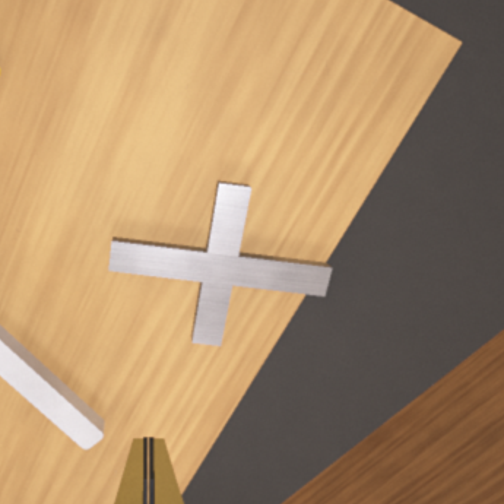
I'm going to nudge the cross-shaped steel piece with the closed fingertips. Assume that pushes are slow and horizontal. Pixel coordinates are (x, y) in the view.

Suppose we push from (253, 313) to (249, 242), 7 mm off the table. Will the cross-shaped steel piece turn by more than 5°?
Yes.
